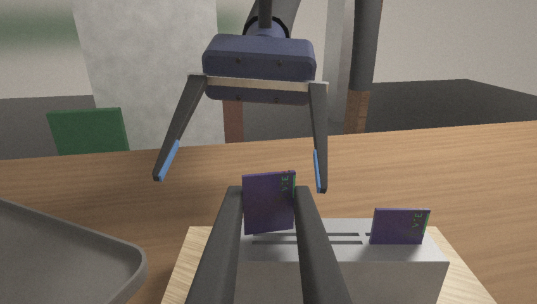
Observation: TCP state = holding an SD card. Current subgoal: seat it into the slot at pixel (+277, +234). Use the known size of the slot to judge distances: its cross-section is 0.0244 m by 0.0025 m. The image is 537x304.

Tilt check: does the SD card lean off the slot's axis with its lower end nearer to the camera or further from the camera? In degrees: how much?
0.0°
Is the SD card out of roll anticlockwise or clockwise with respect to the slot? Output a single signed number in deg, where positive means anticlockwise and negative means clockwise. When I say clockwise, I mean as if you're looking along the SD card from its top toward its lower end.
11.2
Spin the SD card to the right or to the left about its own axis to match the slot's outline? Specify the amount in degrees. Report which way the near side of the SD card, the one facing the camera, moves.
11.2° left
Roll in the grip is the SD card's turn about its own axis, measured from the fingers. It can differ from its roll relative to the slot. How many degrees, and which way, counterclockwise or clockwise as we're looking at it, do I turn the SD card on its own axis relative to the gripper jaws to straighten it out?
11.2 degrees clockwise
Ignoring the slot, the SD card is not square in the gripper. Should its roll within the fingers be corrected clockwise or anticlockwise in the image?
Clockwise
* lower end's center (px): (268, 231)
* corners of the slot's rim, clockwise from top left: (252, 232), (302, 232), (302, 236), (252, 236)
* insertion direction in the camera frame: [0.00, 0.91, 0.42]
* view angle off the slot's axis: 49.7°
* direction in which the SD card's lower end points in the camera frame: [0.00, 0.91, 0.42]
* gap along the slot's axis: 2.3 mm
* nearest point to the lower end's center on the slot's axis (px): (277, 230)
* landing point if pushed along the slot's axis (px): (268, 234)
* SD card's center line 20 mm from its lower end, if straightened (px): (268, 196)
